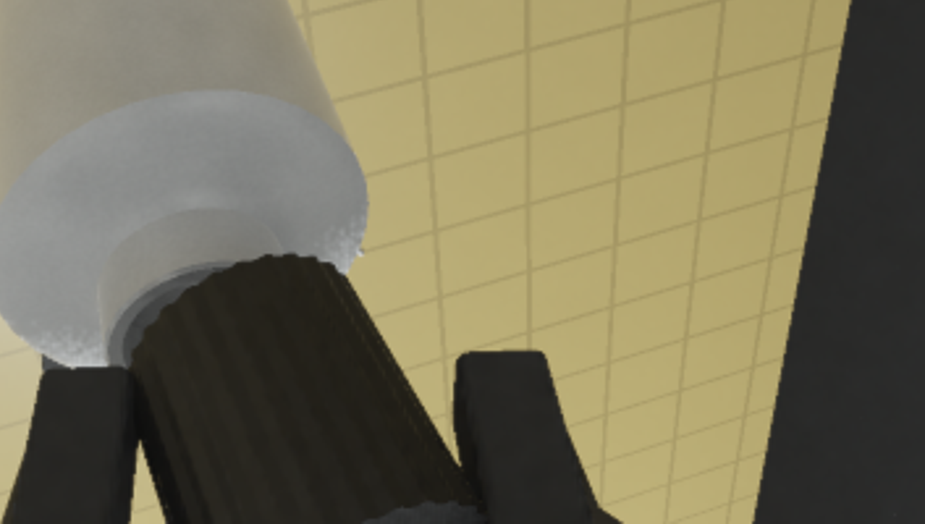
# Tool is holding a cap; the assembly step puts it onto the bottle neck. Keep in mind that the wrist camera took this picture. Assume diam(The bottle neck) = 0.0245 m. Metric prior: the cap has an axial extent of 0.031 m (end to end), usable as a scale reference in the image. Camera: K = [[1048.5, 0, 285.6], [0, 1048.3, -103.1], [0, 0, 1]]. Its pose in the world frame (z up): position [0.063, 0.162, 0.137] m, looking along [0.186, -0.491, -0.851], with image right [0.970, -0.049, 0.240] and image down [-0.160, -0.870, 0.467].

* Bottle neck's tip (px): (204,337)
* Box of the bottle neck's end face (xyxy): [107, 267, 296, 402]
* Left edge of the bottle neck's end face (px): (109,364)
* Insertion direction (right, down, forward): [-0.24, -0.47, 0.85]
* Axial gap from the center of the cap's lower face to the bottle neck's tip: 6 mm
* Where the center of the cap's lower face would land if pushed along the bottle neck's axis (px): (235,309)
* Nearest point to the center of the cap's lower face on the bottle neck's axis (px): (212,376)
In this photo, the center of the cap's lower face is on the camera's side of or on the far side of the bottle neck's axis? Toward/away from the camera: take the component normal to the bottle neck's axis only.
Camera's side
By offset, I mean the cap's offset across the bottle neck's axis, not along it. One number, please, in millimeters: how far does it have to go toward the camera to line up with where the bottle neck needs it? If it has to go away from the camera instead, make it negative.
-3 mm
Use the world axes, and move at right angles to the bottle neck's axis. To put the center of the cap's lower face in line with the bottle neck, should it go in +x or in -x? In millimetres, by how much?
-x, 4 mm
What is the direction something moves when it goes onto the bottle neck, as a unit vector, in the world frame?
[0.00, 0.00, -1.00]
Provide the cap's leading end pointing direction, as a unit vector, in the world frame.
[-0.15, 0.00, -0.99]
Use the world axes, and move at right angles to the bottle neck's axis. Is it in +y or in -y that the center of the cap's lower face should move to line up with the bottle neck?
-y
